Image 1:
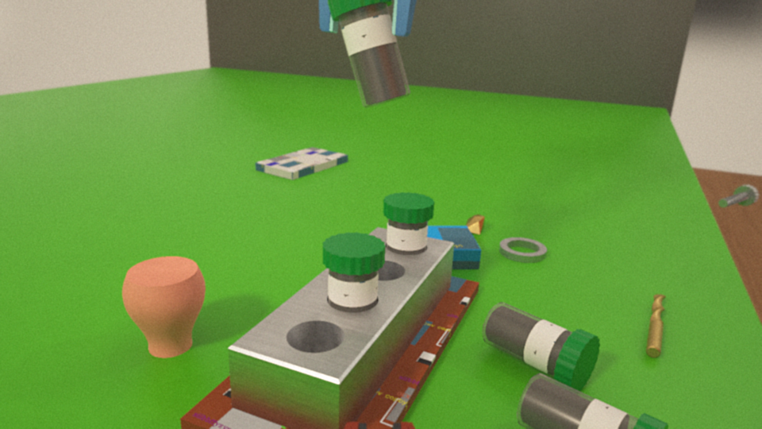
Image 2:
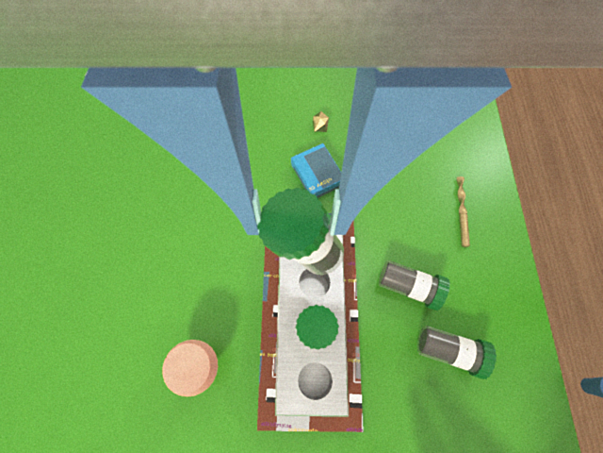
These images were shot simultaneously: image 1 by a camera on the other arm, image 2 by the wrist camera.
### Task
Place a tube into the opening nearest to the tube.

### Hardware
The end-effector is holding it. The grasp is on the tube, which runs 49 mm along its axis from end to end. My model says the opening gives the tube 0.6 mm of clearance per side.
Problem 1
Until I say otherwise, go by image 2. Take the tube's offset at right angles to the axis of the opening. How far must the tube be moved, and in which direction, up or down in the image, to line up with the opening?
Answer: 1.9 mm up
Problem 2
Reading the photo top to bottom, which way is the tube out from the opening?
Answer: Toward the bottom
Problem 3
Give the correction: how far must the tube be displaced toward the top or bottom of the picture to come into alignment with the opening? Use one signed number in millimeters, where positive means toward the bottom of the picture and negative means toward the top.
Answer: -1.9 mm
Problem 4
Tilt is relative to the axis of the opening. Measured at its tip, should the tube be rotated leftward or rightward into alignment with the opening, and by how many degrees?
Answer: Leftward, 20°
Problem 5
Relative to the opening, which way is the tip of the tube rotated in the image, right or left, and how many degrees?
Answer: Right, 20 degrees
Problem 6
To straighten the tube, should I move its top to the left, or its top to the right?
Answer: Top to the right
